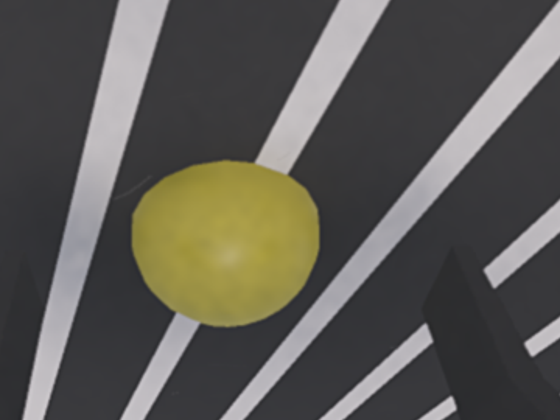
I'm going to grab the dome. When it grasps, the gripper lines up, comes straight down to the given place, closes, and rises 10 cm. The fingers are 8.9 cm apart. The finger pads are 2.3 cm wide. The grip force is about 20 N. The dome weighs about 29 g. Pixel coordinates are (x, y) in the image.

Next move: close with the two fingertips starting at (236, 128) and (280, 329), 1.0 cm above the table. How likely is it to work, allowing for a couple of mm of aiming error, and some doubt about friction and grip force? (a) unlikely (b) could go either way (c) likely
c
